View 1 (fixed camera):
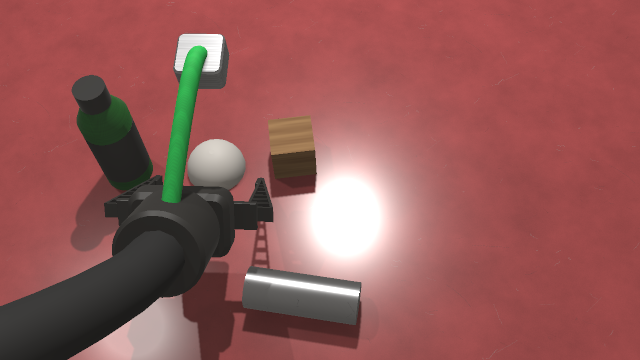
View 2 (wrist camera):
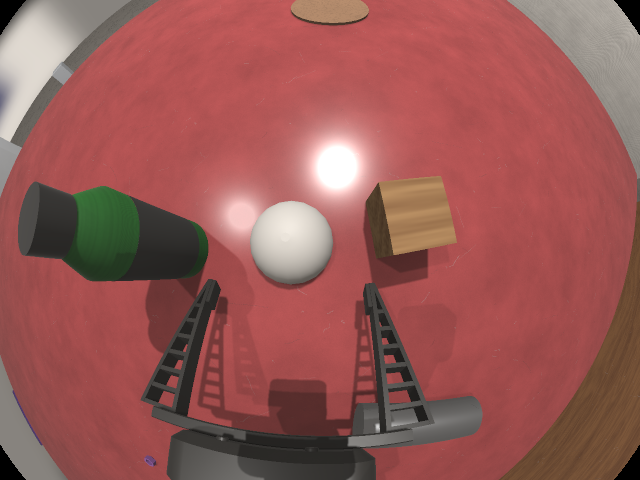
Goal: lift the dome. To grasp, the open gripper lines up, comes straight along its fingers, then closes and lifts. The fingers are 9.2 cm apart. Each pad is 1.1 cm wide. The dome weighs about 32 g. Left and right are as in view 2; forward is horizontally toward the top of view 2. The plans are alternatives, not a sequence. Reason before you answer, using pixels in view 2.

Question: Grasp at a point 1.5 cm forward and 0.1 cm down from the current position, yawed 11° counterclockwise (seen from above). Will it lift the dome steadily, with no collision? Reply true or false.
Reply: Open fingertips: (219, 274) and (361, 249)
Their height above the table: 2.2 cm
Way in: clear.
The fingers overlap it by 0.4 cm from their tips.
They meet a corner or a slope.
That's too steep for friction to hold.
Answer: false

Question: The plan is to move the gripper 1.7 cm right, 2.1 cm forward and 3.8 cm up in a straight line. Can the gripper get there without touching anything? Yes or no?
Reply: Path of the gripper's tip: (288, 287) to (314, 247)
Height above the table: 2.2 cm to 6.0 cm
Nothing is in the way.
Answer: Yes

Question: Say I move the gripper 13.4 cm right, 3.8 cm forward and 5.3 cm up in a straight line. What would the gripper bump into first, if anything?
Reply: Path of the gripper's tip: (288, 287) to (529, 212)
Height above the table: 2.2 cm to 7.5 cm
Nothing is in the way.
Answer: Nothing
